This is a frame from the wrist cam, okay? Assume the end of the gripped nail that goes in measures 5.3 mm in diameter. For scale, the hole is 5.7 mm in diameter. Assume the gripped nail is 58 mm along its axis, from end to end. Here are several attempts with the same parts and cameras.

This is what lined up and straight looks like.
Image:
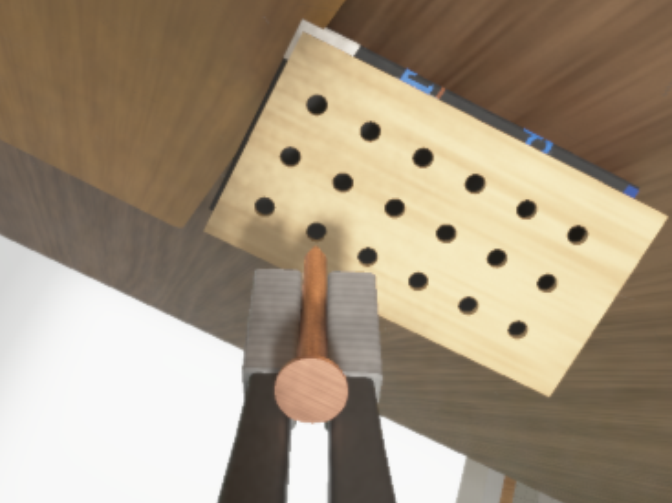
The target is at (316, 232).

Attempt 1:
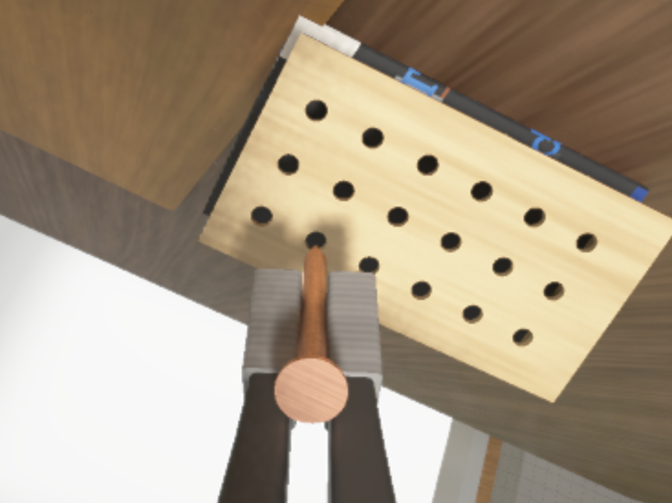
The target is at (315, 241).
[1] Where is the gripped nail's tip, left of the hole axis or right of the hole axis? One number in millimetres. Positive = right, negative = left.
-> 0.0

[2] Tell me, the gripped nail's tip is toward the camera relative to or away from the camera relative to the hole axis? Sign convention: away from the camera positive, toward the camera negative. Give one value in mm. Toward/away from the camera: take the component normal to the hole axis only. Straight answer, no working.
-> 0.0
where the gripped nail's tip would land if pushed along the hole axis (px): (315, 241)

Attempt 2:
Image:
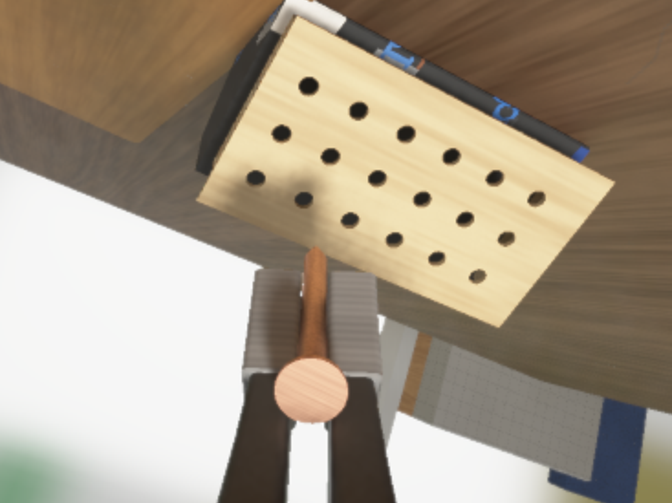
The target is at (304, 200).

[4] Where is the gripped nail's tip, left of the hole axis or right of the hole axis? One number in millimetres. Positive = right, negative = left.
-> 1.3

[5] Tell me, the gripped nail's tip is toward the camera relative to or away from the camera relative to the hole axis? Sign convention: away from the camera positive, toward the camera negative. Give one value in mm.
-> 0.2
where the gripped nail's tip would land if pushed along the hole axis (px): (308, 200)

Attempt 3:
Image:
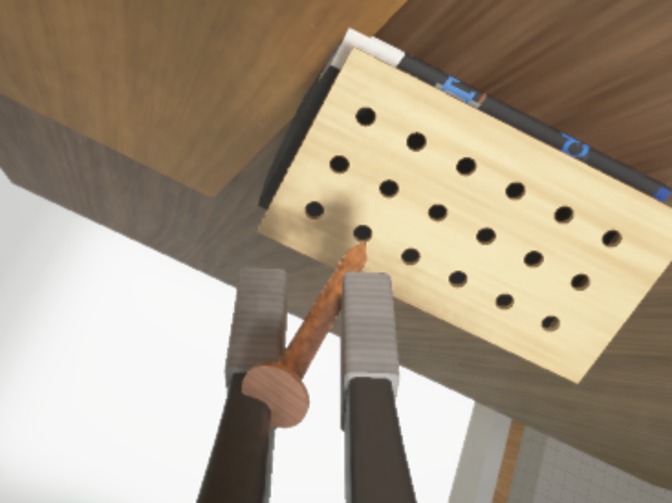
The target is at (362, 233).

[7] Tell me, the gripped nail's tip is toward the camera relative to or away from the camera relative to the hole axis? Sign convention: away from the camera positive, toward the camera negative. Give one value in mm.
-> -7.8
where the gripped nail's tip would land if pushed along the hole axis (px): (361, 208)

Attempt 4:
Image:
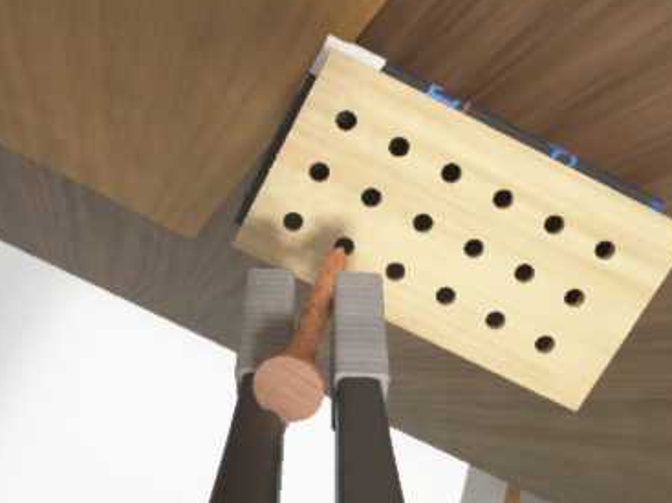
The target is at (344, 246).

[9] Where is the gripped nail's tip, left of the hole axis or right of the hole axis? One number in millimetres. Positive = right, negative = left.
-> -0.8

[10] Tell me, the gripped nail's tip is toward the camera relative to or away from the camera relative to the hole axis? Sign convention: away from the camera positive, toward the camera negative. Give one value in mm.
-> -4.1
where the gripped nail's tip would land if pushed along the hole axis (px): (340, 232)

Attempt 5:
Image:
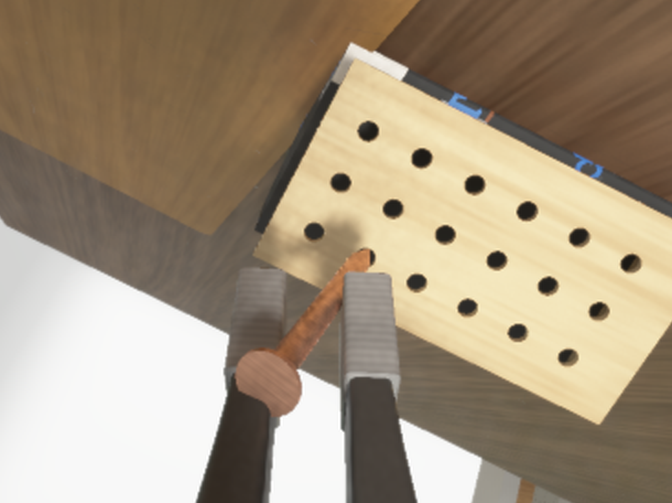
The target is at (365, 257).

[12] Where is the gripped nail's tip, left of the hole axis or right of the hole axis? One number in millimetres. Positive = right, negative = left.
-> 0.9

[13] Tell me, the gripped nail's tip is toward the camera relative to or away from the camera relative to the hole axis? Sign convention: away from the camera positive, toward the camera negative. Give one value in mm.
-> -6.6
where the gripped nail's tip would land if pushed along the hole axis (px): (366, 234)

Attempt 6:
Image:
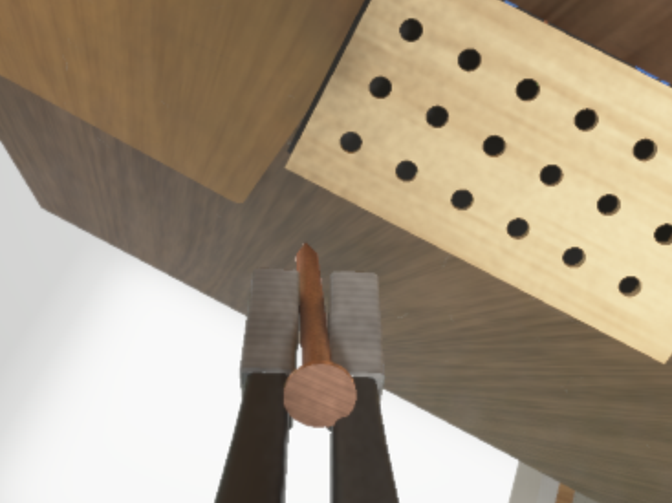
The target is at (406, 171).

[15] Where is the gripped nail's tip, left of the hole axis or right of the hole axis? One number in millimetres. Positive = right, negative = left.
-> -23.5

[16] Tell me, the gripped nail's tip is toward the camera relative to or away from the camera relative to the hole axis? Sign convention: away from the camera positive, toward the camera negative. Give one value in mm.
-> 20.6
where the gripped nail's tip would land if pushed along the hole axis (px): (307, 238)

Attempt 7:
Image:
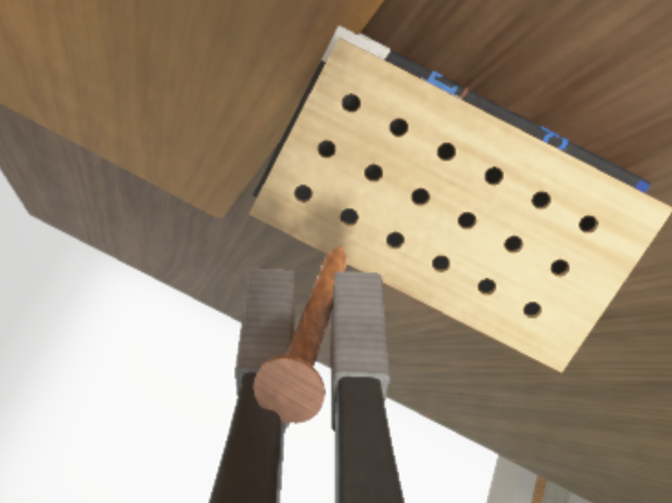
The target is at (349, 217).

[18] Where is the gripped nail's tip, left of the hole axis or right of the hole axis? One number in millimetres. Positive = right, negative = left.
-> -1.8

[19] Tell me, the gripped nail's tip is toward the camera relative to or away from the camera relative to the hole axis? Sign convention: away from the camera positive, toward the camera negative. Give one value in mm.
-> -3.0
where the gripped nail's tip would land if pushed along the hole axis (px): (343, 207)
